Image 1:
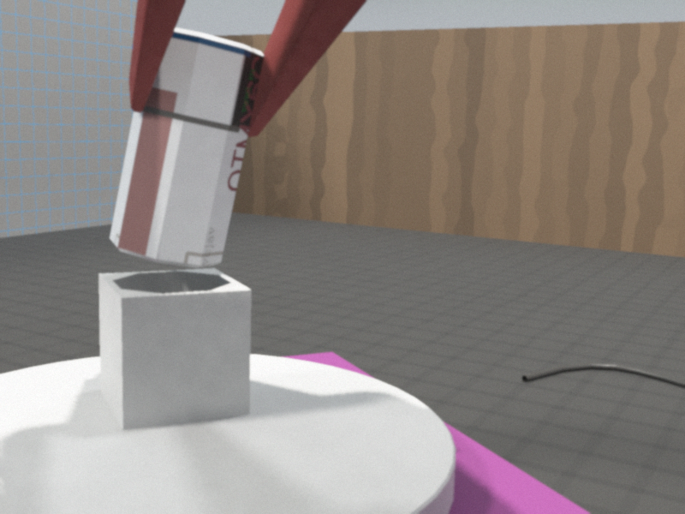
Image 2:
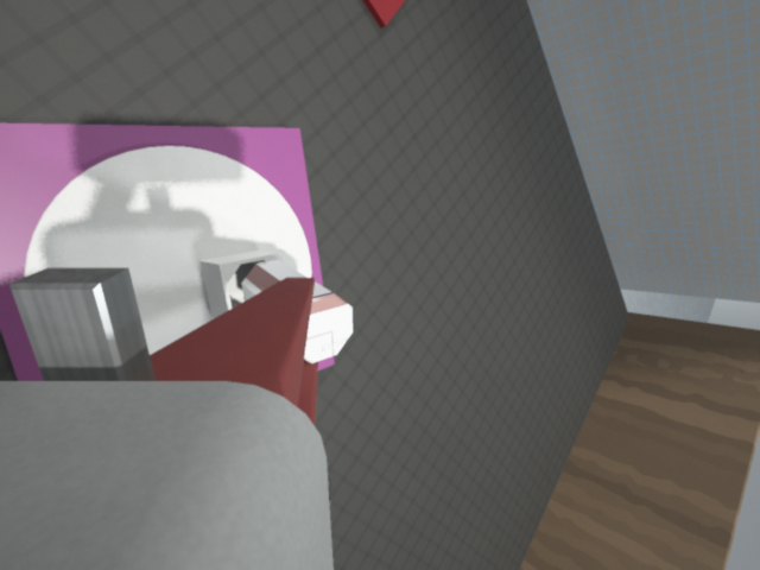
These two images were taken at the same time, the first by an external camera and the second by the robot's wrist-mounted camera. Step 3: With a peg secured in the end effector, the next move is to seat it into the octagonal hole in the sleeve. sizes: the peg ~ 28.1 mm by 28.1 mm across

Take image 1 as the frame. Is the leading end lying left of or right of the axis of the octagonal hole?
Left
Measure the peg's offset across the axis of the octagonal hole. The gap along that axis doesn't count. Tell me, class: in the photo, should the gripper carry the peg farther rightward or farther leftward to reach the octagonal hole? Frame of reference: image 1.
It should carry it farther rightward.
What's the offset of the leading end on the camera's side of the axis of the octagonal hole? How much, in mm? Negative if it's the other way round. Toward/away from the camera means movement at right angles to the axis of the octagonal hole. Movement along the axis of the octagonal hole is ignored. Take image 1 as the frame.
-4
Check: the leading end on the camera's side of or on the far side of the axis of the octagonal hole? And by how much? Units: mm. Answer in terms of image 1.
Far side, 4 mm
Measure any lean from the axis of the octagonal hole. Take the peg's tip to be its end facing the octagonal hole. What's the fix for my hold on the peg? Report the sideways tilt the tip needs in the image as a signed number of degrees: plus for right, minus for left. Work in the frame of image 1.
11°
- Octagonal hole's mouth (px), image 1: (172, 281)
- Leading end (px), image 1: (164, 253)
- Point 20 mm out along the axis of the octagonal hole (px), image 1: (172, 207)
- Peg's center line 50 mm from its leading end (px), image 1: (201, 69)
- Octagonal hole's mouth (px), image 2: (257, 289)
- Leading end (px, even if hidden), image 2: (269, 287)
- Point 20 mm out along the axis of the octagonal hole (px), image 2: (273, 294)
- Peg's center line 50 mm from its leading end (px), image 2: (314, 322)
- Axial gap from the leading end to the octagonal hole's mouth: 7 mm
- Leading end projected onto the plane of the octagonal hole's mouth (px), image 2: (264, 285)
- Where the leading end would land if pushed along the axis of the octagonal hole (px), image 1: (165, 279)
